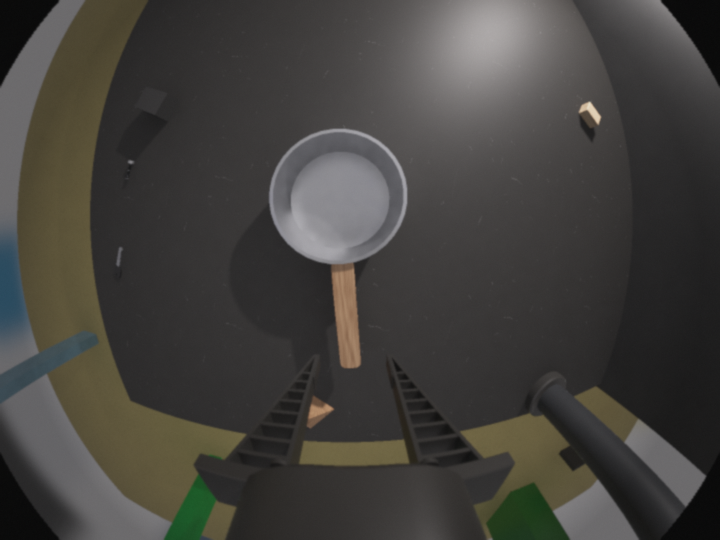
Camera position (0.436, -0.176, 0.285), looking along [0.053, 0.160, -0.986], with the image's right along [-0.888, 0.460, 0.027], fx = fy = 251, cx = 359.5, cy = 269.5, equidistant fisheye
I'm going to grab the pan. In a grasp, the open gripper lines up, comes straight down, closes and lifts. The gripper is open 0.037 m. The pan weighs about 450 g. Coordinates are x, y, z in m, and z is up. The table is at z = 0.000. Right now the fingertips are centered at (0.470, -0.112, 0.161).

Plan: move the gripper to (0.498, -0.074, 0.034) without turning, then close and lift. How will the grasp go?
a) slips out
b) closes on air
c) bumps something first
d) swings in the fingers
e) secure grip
d

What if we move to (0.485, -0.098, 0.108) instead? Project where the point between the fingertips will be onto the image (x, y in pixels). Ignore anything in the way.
(344, 348)

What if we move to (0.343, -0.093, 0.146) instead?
(530, 279)

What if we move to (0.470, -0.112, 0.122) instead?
(353, 333)

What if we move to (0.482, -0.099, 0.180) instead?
(345, 405)

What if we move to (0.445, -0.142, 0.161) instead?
(368, 295)

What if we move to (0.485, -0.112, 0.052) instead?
(339, 310)

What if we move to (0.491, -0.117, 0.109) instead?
(325, 332)

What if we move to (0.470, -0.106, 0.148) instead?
(357, 357)
